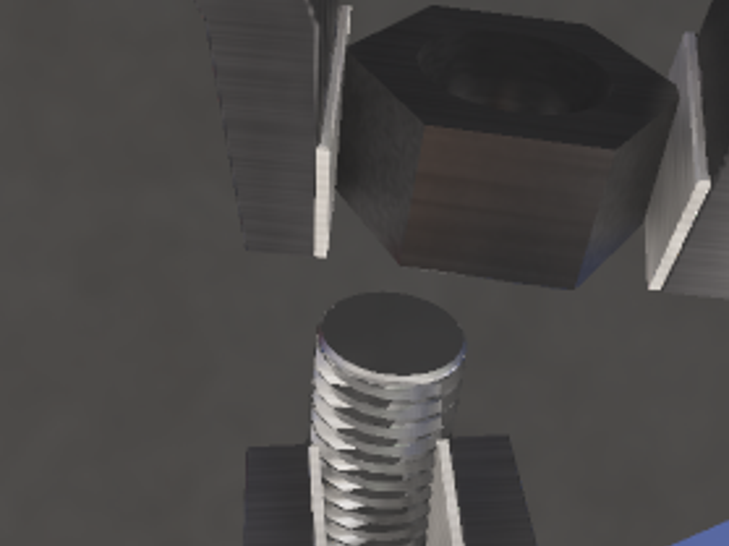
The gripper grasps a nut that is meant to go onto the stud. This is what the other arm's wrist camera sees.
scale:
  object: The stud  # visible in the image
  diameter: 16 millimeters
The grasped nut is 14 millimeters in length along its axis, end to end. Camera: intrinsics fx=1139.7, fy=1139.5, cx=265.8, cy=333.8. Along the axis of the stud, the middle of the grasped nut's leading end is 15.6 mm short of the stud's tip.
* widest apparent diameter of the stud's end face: 142 px
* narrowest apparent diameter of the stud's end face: 82 px
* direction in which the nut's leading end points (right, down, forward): [-0.08, 0.79, 0.61]
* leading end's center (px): (483,204)
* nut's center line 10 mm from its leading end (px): (505,107)
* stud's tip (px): (392,331)
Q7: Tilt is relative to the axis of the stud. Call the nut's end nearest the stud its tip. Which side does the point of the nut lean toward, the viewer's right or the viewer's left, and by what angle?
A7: The viewer's left, 2°
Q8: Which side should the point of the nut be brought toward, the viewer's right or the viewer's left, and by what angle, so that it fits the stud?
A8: The viewer's right, 2°
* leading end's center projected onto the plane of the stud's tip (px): (459,337)
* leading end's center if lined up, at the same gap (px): (410,198)
